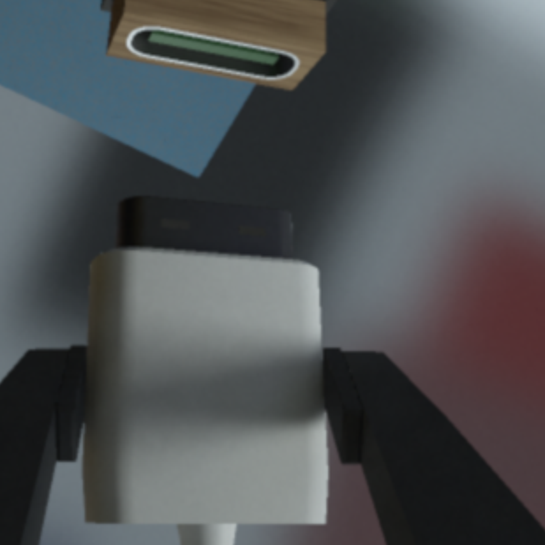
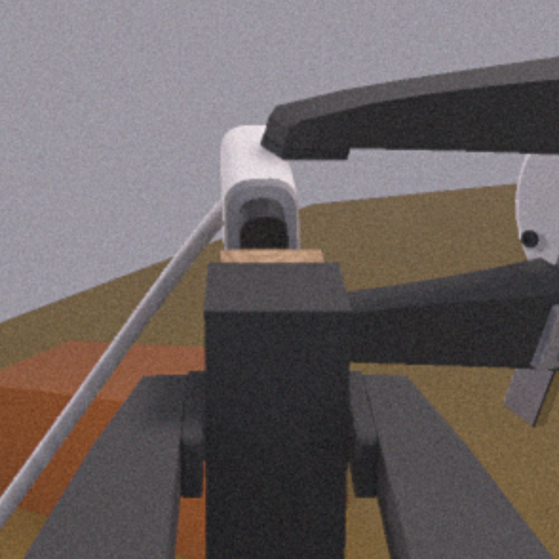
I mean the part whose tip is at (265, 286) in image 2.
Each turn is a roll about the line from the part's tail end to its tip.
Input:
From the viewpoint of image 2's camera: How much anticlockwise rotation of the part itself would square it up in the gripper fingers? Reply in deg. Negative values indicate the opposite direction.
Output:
-17
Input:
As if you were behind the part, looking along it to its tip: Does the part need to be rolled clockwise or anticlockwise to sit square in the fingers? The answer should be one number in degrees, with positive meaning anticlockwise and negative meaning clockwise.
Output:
17
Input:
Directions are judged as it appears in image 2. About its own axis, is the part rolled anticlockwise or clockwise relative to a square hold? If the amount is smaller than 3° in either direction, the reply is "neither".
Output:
anticlockwise
